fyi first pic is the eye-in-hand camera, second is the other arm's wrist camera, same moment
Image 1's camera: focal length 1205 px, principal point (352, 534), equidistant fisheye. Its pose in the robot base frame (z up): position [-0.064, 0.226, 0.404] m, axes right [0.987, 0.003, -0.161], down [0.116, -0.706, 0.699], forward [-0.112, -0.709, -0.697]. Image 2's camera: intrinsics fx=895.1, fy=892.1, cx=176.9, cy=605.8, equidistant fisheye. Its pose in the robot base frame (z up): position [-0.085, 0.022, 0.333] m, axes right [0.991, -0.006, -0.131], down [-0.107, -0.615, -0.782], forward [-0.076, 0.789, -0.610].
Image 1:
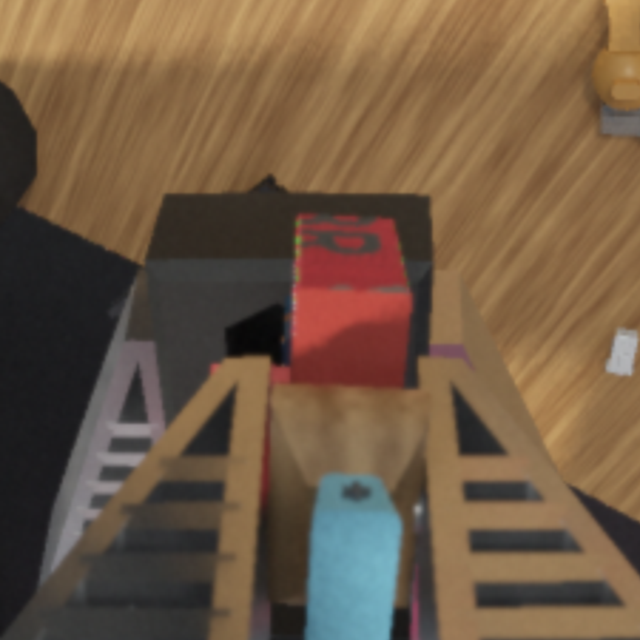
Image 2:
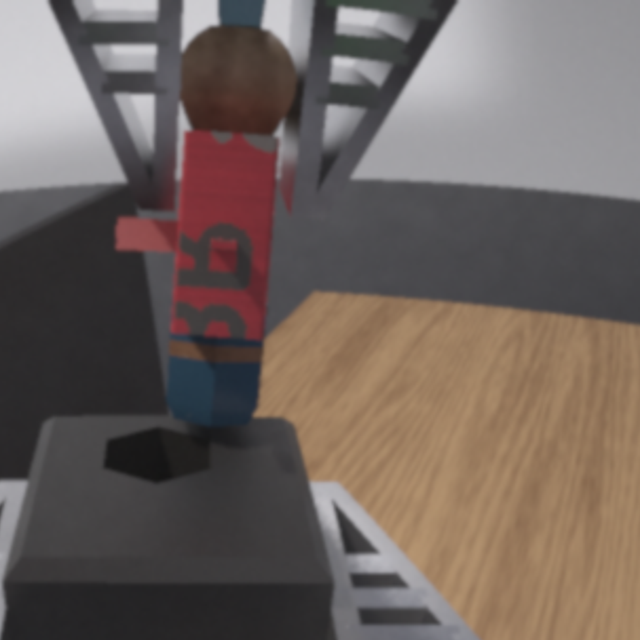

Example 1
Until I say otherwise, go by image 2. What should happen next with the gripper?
Swing the held insert's back end 3.0° left and 13.3° to the near side, pivoting on its tip. Twist it 3.9° counterclockwise, as seen from its back end. Shift the held insert 7.3 mm left and 7.5 mm to the near side. Then guide it straight in.

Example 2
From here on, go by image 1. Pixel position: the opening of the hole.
(279, 353)

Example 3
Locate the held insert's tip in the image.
(333, 318)

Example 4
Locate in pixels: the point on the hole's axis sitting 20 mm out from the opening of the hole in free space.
(268, 451)

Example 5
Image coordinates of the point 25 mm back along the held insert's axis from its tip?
(338, 401)

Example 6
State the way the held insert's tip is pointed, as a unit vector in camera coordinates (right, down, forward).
[-0.04, -0.53, 0.85]

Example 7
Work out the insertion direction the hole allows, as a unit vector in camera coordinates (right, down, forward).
[0.02, -0.71, 0.70]

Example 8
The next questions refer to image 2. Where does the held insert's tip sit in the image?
(211, 417)

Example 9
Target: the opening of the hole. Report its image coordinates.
(157, 453)

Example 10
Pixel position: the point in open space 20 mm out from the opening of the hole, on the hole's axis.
(157, 314)

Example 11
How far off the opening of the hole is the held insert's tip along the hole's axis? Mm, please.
2.0 mm

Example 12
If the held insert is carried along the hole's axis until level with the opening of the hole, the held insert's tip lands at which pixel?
(210, 429)

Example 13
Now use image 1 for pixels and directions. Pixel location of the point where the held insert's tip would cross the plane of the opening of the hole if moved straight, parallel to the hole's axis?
(334, 309)

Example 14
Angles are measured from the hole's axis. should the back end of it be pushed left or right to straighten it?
left
